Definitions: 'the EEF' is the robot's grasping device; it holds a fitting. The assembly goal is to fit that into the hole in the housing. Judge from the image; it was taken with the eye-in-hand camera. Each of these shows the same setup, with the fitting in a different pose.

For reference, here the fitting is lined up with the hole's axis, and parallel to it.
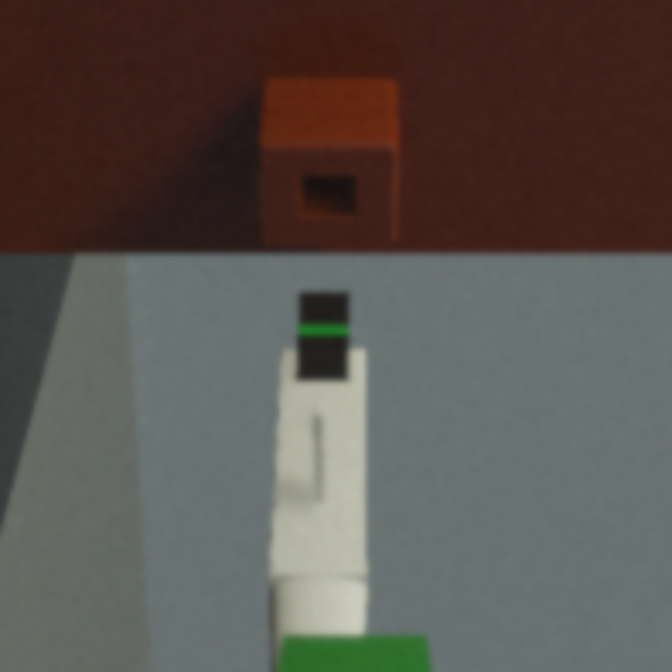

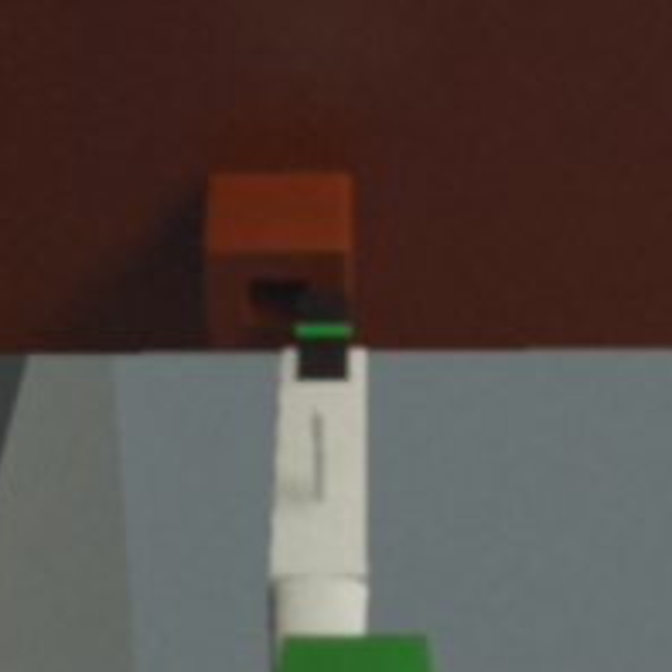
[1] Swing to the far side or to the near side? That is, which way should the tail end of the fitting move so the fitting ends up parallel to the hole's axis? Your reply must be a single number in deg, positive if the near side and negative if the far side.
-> 0
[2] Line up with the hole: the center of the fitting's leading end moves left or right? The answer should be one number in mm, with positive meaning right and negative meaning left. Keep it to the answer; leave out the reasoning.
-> -3.4
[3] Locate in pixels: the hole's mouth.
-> (276, 301)

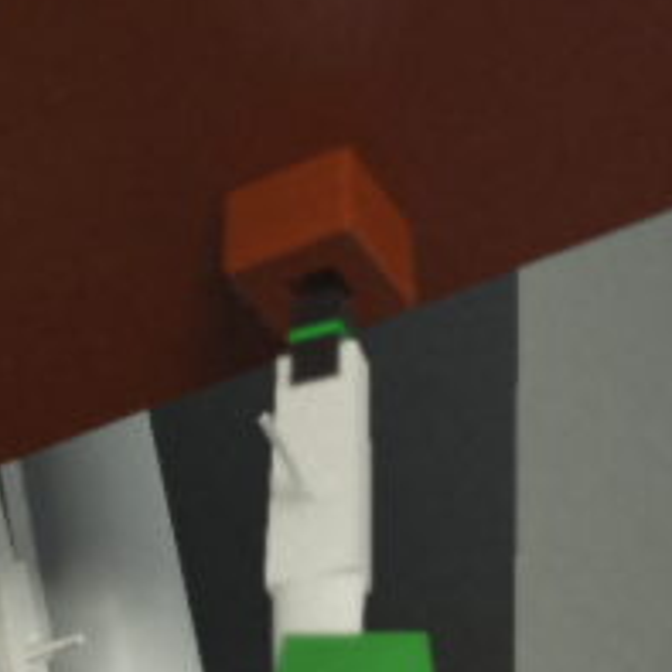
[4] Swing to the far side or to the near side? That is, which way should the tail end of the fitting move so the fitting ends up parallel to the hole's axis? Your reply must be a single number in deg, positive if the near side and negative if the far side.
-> -4
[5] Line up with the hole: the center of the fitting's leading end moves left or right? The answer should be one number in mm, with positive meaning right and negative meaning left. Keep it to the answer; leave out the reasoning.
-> -0.3
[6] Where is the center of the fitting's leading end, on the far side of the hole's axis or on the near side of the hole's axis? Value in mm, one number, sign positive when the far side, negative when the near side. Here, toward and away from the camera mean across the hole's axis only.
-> -1.4
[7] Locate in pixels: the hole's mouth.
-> (320, 292)

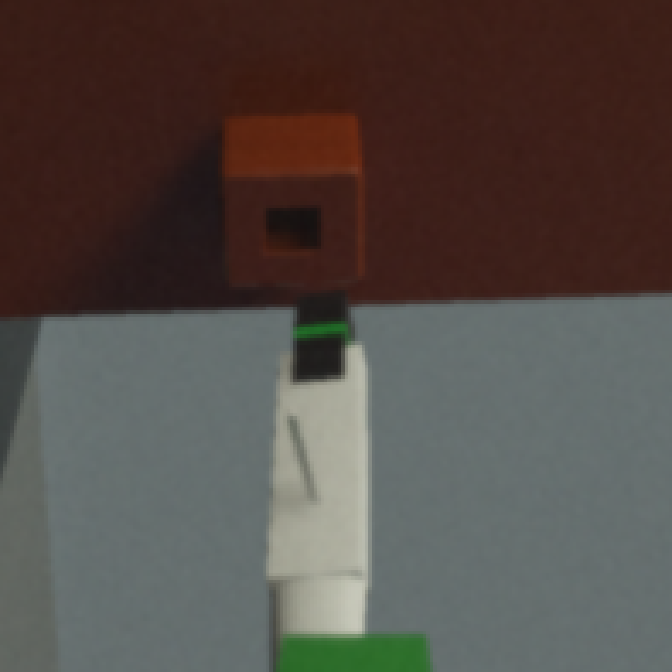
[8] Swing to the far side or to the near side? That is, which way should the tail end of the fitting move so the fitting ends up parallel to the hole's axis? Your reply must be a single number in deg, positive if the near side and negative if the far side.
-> 7
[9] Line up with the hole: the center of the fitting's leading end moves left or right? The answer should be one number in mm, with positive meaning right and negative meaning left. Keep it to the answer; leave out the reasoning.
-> -2.1
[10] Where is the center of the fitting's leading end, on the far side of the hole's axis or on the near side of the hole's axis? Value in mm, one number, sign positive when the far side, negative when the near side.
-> 0.1
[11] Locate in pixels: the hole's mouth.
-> (291, 230)

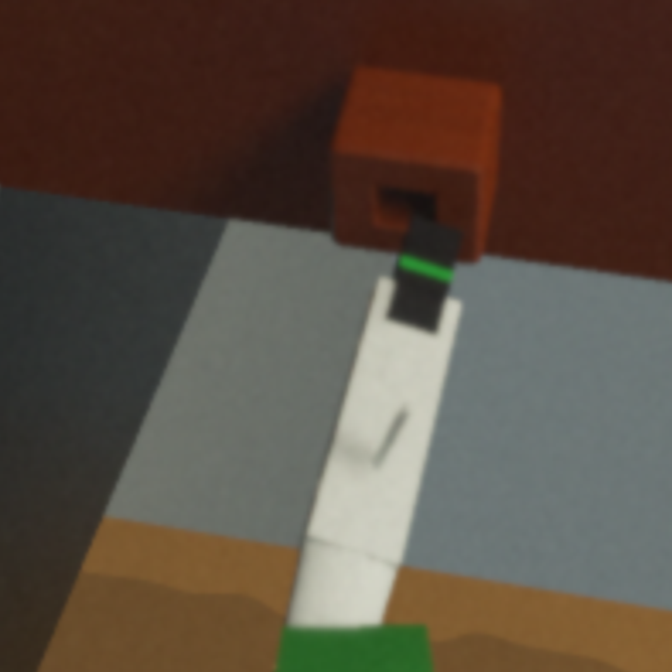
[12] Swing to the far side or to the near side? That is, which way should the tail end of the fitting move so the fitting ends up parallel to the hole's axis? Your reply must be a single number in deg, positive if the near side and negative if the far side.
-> 6
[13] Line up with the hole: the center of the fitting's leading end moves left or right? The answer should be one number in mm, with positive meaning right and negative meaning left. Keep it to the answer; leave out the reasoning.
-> -2.2
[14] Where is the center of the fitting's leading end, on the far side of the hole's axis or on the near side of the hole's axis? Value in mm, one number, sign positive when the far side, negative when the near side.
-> 0.4
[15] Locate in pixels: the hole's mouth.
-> (404, 209)

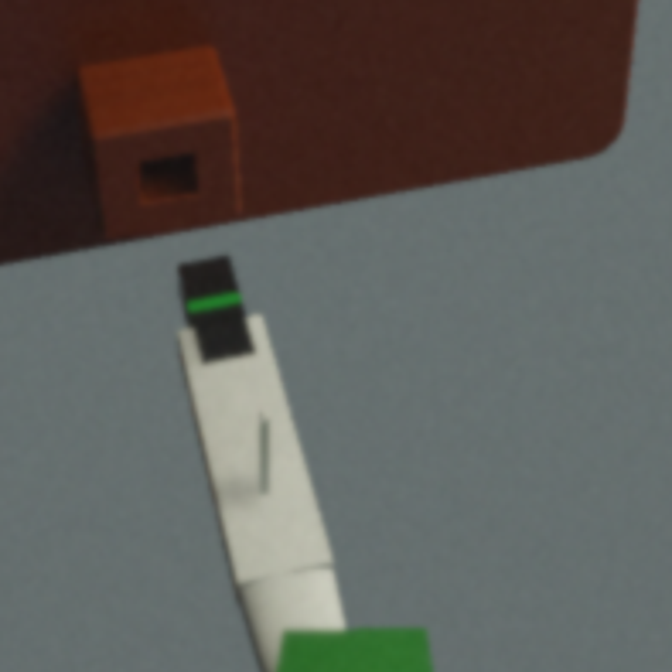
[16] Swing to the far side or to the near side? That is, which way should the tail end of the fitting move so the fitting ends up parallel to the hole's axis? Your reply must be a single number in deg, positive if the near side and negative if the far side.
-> 7
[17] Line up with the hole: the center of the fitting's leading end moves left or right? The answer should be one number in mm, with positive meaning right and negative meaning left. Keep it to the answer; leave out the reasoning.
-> -0.7
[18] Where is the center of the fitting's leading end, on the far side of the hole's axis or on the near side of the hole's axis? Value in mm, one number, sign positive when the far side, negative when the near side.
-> -0.8
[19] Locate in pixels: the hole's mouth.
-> (167, 178)

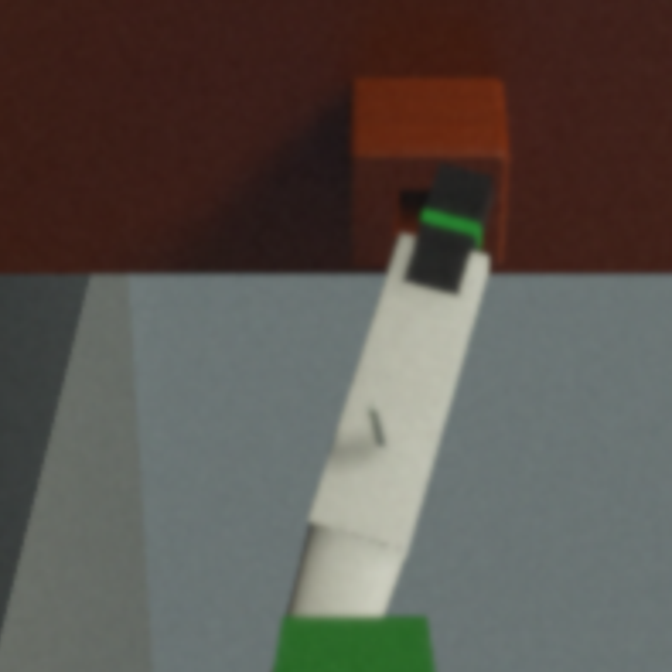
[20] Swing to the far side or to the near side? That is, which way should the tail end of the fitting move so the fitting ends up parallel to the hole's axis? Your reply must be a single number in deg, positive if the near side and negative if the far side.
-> 27
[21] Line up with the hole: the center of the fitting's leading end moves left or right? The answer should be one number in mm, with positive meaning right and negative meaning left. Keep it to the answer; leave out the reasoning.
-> -2.7
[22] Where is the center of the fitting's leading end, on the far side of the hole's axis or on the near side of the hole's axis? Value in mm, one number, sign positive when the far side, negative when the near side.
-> -5.7
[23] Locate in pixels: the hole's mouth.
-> (427, 212)

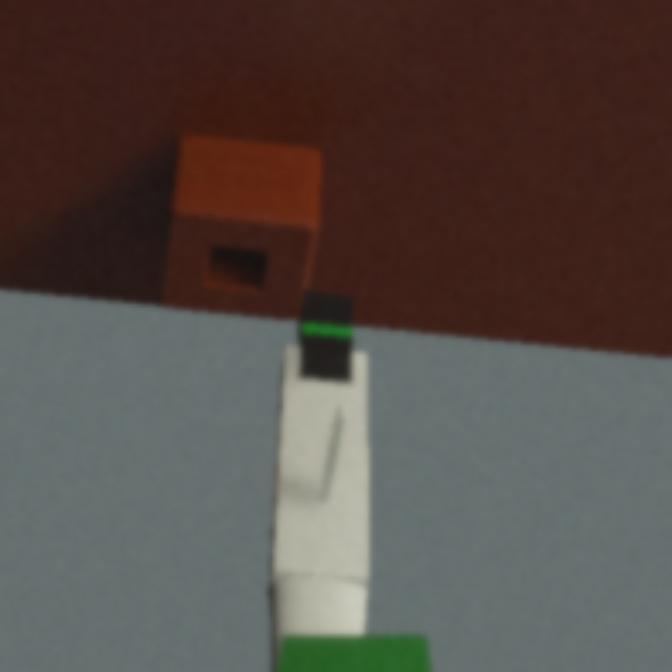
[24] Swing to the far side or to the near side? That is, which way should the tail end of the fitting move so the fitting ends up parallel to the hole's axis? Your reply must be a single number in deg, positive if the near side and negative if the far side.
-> -2
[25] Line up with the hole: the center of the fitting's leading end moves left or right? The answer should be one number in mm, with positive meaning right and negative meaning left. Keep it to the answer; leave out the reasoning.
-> -6.4
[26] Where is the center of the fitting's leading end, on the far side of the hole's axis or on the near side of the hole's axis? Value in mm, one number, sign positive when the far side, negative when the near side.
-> 0.6
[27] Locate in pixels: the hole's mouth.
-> (236, 268)
